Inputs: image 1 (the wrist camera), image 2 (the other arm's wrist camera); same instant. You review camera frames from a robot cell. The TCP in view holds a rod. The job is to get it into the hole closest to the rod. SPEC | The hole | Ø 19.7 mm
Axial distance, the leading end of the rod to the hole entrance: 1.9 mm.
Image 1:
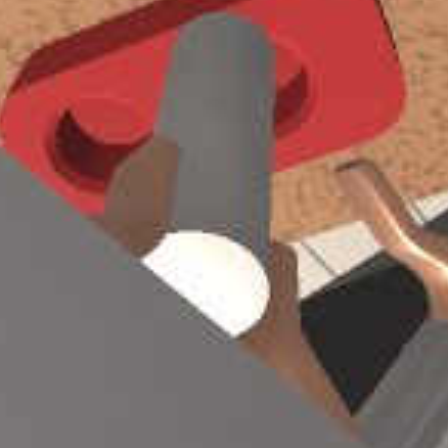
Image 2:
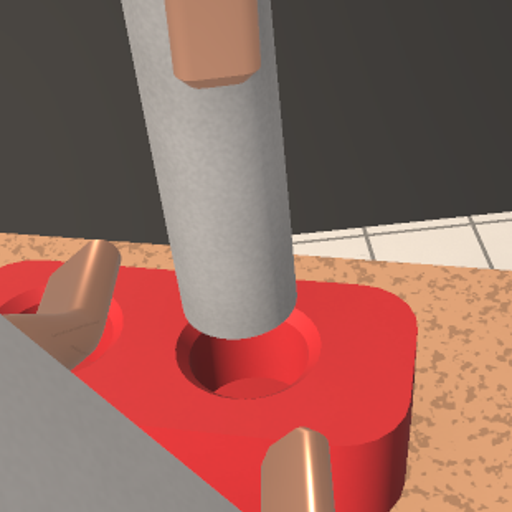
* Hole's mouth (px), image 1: x=257, y=89
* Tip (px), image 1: x=223, y=59
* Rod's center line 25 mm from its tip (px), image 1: x=214, y=130
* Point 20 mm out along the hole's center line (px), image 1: x=256, y=141
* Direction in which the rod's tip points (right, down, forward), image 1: [0.01, -0.57, 0.82]
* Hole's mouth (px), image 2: x=248, y=345
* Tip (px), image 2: x=239, y=298
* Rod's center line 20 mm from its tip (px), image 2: x=225, y=203
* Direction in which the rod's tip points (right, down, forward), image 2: [0.09, 0.72, 0.69]
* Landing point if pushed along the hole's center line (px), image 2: x=240, y=307
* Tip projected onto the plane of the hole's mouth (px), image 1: x=223, y=54
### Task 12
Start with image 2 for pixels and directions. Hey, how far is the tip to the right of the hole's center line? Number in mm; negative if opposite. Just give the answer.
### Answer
-1
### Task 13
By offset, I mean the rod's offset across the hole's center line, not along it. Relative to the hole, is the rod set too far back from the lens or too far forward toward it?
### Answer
Too far back from the lens, 10 mm.
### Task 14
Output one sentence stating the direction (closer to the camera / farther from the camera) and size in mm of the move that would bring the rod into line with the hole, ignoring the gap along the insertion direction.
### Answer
Move it 10 mm closer to the camera.
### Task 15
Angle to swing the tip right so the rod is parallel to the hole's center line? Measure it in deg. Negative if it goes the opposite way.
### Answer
-2
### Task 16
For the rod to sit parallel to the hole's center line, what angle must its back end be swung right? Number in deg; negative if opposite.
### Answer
2
